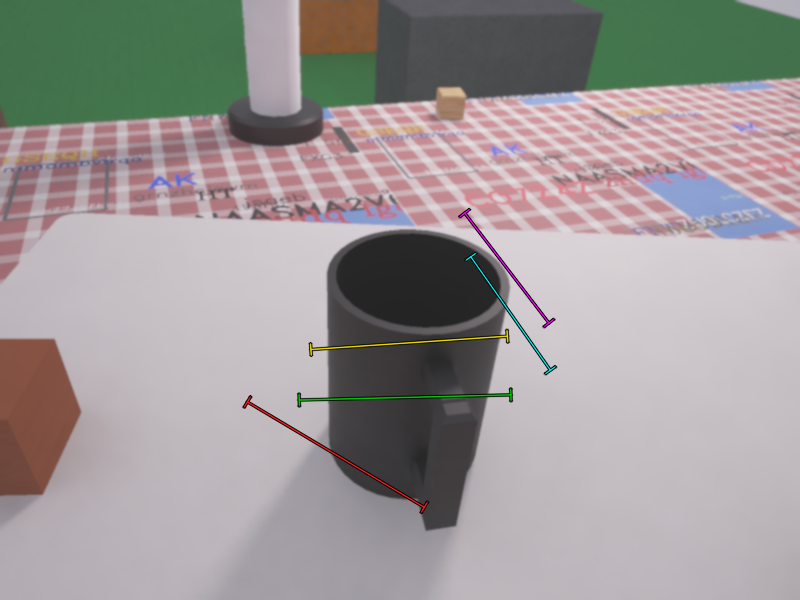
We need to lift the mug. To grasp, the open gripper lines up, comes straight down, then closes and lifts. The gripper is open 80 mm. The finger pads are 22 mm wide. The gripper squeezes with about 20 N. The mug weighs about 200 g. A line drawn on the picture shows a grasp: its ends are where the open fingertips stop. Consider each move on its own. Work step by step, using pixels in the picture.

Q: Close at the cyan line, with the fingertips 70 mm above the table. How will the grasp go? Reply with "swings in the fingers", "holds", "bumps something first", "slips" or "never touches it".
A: Open fingertips: (470, 256) and (550, 370)
Way in: clear.
The fingers overlap it by 22 mm from their tips.
They meet a corner or a slope.
That's too steep for friction to hold.
Answer: slips

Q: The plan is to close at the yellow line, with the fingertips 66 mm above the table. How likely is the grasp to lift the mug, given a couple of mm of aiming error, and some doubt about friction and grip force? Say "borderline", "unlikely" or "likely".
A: Open fingertips: (310, 349) and (507, 336)
Way in: clear.
The fingers overlap it by 26 mm from their tips.
Width at the pads: 69 mm
Once gripped, the pads press on it head-on.
Weight: about 200 g
Center of mass: (412, 384), 4 mm horizontally from the middle of where it's gripped
The pads can hold that.
Answer: likely

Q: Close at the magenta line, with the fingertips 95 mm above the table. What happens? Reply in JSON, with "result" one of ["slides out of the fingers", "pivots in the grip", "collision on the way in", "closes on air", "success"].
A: Open fingertips: (464, 213) and (548, 323)
Way in: clear.
Between the pads: nothing. They close 2 mm short of it.
Answer: {"result": "closes on air"}
